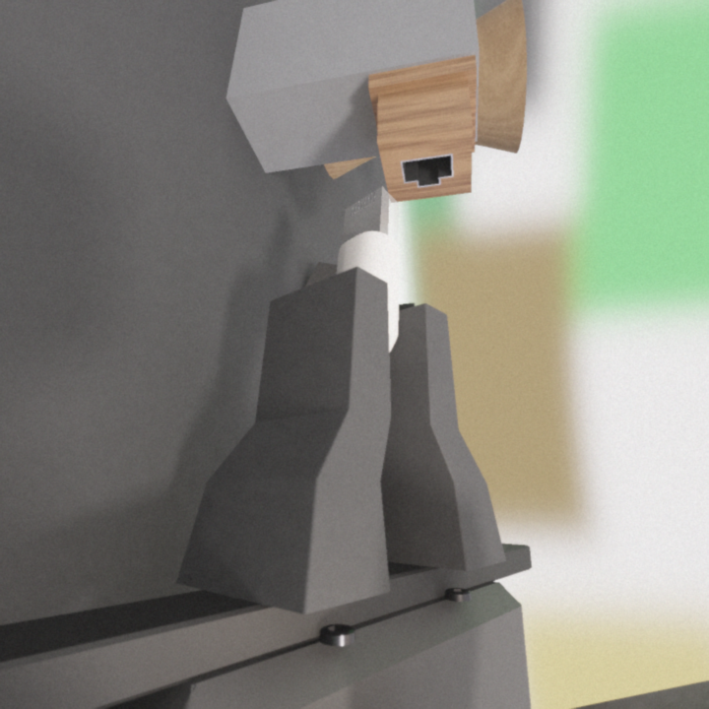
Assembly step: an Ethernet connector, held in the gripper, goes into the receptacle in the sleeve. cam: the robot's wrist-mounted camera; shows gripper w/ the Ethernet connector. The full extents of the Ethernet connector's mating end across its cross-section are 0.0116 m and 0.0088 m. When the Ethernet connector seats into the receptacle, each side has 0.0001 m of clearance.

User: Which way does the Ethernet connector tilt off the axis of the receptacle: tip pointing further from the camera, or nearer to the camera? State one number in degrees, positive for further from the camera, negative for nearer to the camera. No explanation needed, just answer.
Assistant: 8

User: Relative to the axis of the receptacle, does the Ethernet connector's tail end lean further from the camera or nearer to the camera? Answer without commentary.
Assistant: nearer

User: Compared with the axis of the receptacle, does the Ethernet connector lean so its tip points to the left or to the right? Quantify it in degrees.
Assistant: right, 1°

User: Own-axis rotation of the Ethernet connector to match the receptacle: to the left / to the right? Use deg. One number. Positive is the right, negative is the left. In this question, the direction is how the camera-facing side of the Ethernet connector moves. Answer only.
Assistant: 28

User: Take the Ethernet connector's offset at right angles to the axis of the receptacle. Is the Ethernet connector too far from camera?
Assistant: Yes

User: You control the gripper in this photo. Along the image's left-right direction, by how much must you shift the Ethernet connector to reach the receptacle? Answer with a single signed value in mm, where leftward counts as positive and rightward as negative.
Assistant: -13.9 mm

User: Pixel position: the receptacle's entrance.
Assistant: [427, 169]

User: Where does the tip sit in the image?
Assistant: [371, 205]

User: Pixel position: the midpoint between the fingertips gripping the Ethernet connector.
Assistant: [362, 308]

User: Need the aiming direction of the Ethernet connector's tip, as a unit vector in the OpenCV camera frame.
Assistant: [0.06, -0.86, 0.50]

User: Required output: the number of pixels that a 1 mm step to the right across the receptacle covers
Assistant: 4.0

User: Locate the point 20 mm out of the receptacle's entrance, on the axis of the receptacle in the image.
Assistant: [430, 234]

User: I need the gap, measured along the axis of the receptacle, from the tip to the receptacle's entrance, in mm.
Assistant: 10.0 mm

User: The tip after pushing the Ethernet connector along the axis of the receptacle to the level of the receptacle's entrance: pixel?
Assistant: [372, 174]
